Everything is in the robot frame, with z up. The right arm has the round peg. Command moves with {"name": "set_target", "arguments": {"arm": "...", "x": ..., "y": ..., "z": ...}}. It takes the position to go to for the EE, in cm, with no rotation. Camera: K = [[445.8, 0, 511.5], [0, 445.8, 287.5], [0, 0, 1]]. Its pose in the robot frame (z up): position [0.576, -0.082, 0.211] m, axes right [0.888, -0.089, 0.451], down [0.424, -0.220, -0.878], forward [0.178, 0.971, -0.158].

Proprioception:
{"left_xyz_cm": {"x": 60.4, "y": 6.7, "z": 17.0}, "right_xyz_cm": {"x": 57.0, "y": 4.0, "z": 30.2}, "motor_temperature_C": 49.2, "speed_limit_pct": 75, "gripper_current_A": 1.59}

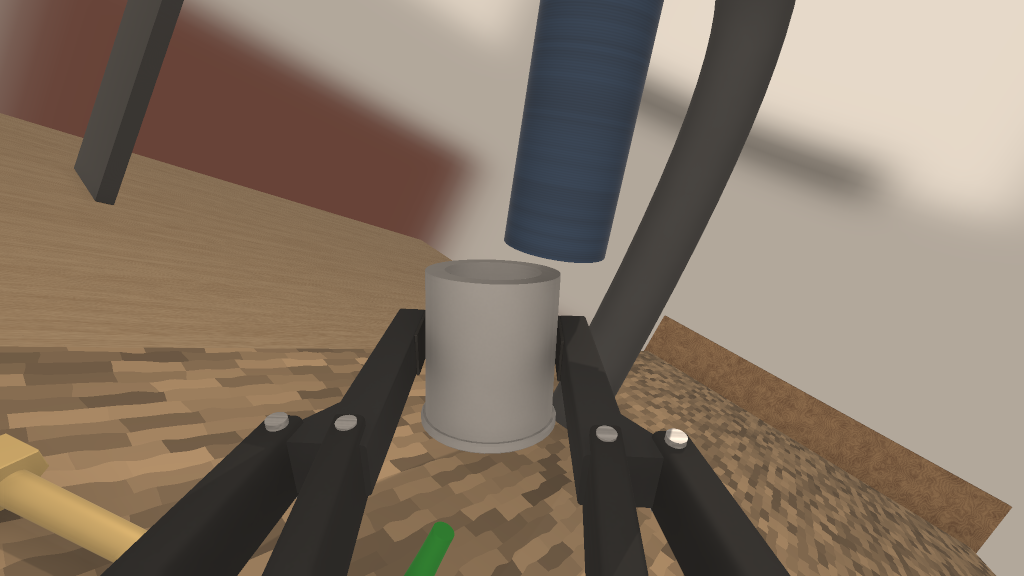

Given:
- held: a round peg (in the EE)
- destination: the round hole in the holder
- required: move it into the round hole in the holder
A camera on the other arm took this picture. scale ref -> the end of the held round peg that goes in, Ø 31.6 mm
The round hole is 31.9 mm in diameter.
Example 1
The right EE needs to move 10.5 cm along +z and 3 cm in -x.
{"name": "set_target", "arguments": {"arm": "right", "x": 54.0, "y": 4.0, "z": 40.7}}
